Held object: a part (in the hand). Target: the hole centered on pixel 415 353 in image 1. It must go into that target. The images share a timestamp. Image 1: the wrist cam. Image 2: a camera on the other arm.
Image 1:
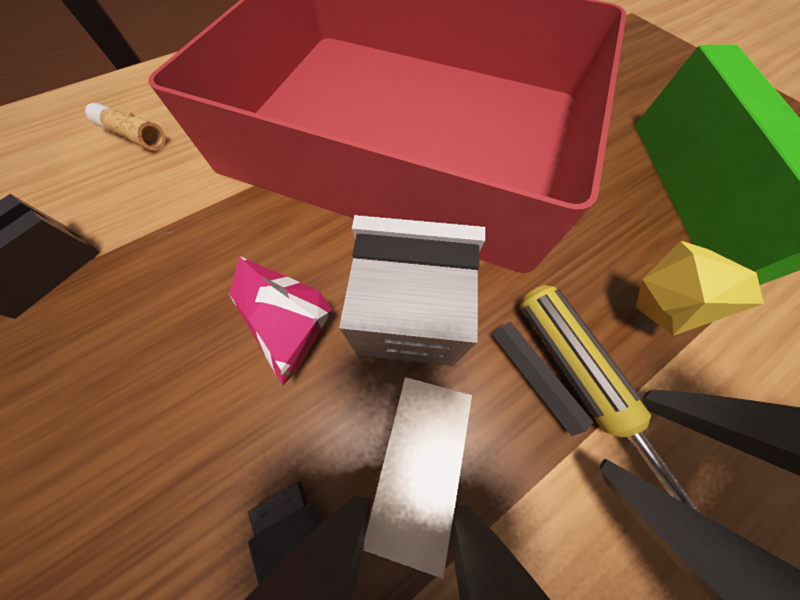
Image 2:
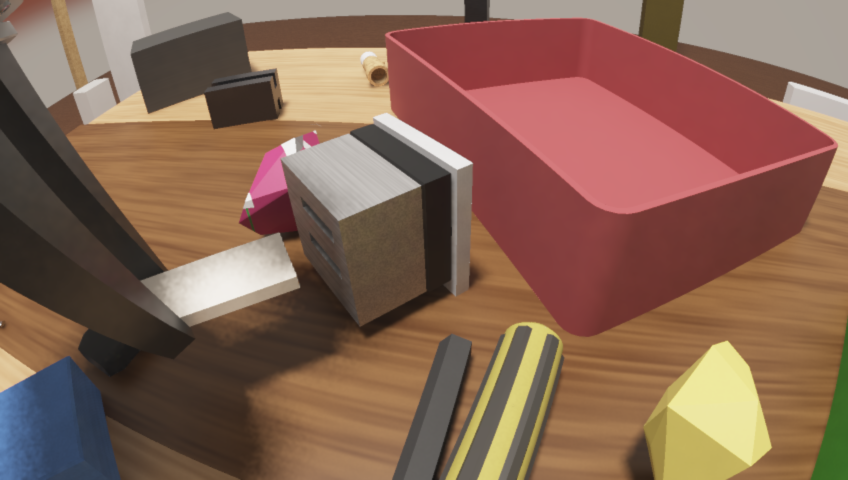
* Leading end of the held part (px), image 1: x=437, y=386
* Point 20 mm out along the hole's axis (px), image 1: x=410, y=407
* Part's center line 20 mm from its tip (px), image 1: x=424, y=451
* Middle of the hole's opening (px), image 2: x=324, y=254
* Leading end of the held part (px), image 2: x=289, y=258
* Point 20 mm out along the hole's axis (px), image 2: x=267, y=280
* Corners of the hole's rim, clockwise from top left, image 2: x=308, y=231, x=339, y=269, x=342, y=279, x=311, y=241
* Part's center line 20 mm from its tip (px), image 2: x=222, y=281
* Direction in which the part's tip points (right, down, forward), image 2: [0.89, -0.31, 0.33]
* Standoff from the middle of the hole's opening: 0.0130 m
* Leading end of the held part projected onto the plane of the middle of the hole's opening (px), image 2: x=329, y=240
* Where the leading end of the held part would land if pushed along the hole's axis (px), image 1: x=439, y=348
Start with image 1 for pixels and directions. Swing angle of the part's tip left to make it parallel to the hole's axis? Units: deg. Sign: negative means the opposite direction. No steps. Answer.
+9
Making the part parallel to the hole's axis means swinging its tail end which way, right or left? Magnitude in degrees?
9 deg right
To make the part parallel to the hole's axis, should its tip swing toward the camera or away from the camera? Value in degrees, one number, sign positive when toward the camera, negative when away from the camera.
+1
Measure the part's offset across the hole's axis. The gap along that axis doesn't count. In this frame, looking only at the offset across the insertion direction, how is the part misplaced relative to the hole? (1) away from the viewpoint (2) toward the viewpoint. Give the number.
2
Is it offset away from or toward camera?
Toward
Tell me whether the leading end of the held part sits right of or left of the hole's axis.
Right
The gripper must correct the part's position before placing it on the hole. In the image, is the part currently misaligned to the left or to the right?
To the right
